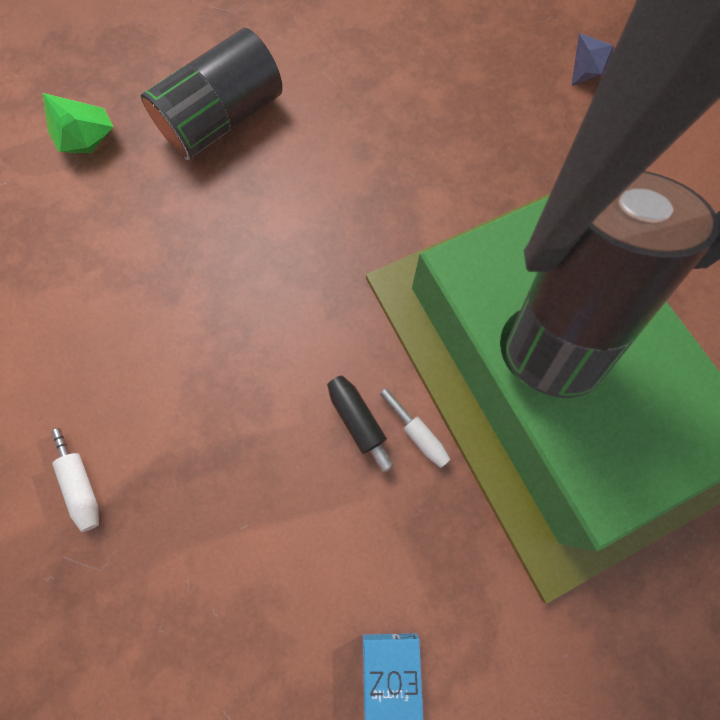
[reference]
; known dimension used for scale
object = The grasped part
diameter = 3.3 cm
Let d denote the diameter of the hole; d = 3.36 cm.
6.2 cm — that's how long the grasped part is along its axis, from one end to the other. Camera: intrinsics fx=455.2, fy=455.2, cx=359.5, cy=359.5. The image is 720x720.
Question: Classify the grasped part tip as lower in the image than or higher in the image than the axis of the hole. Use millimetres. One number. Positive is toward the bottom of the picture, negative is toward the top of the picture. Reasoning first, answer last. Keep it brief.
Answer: Tip at (553, 357), hole at (546, 346)
Gap along the axis ≈ 7.3 mm
Pushed straight in, it lands at (545, 363)
Its miss has a component of 16.6 px toward the bottom of the picture
Scale that way ≈ 2.64 px/mm
Offset = 16.6 / 2.64 = 6.3 mm
Answer: 6.3

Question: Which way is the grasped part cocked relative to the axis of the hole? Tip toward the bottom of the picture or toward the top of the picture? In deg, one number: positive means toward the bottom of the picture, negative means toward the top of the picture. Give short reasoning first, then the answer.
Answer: Tip at (553, 357)
50 mm back along its center line: (622, 244)
If it were straight, that would be at (637, 294)
The difference has a component of 55.6 px toward the top of the picture
At about 3.67 px/mm, that's 55.6 / 3.67 = 15.1 mm
Its back end leans asin(15.1 / 50) = 18° that way, so its tip points toward the bottom of the picture
Answer: 18

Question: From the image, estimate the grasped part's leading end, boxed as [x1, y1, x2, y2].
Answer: [505, 320, 603, 398]

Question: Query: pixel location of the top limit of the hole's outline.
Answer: (540, 304)

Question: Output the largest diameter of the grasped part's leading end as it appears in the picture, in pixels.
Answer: 102

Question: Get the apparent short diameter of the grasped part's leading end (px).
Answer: 73

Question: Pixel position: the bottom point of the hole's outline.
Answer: (552, 391)

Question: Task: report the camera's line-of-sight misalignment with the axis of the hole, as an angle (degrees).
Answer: 29

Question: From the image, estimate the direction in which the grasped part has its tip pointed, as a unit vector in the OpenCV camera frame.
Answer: [0.00, 0.57, 0.82]

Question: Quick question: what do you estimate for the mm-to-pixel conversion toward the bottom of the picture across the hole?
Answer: 2.6

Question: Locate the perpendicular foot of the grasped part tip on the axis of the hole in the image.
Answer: (554, 340)
